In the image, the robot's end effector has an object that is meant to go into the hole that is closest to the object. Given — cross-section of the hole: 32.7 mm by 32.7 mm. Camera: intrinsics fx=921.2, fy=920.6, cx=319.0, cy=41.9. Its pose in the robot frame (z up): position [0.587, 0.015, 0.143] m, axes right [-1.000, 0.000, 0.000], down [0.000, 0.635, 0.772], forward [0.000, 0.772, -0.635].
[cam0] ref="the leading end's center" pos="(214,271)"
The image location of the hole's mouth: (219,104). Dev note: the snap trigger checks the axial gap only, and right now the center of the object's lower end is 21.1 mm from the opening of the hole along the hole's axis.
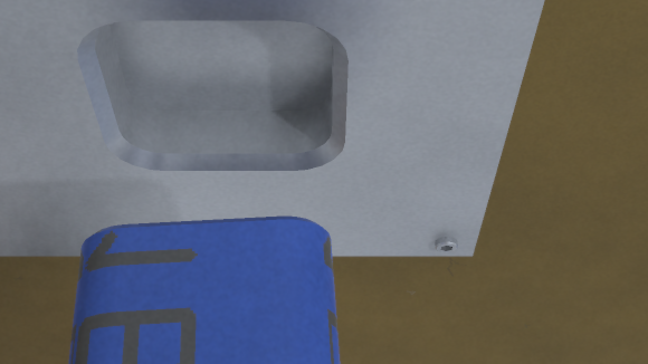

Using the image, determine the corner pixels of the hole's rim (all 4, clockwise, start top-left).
(83,30), (334,30), (331,164), (124,164)
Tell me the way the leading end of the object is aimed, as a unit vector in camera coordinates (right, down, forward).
[-0.06, -0.78, 0.62]
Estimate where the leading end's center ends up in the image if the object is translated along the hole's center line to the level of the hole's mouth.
(224,142)
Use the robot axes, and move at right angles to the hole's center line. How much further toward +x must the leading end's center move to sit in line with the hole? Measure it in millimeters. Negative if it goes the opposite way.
0
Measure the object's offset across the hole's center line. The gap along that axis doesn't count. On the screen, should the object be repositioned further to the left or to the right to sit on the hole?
It should be repositioned further to the left.
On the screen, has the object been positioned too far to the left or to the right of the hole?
It has been positioned too far to the right.
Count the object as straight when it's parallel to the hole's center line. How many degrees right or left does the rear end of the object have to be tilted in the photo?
3° left.
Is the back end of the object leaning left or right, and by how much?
Right, 3°
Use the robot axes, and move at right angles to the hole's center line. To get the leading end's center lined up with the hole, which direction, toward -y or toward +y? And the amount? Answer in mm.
-y, 10 mm
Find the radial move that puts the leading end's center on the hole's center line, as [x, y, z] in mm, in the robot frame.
[-0.1, -10.0, 0.0]
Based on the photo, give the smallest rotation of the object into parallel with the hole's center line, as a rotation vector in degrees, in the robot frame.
[1, 3, 0]
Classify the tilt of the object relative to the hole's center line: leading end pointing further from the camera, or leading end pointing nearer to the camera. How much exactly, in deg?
nearer, 1°
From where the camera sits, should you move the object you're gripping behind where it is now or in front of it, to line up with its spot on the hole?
In front
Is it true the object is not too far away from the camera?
No
